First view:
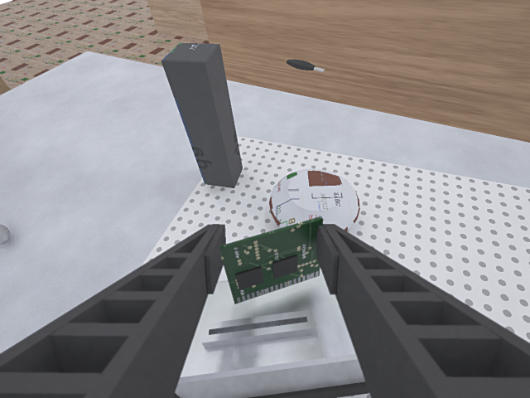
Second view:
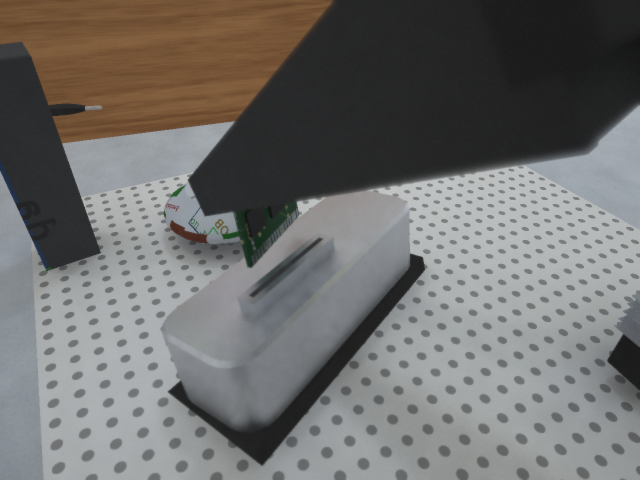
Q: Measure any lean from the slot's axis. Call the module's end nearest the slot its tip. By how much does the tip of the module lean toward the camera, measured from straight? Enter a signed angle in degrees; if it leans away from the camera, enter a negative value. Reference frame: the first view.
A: 2°
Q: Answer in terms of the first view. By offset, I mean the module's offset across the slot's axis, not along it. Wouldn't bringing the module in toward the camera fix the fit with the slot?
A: Yes
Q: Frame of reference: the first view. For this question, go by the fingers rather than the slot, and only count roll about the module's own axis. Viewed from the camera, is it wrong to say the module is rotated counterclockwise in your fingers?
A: No
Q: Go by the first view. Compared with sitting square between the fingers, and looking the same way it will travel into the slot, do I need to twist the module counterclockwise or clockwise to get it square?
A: clockwise
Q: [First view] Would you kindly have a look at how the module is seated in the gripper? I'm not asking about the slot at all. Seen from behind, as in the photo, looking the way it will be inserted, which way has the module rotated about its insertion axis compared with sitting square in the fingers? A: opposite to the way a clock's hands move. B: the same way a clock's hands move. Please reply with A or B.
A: A
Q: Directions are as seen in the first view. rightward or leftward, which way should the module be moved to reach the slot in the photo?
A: leftward
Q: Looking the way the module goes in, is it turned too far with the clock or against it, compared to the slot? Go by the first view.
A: Against it
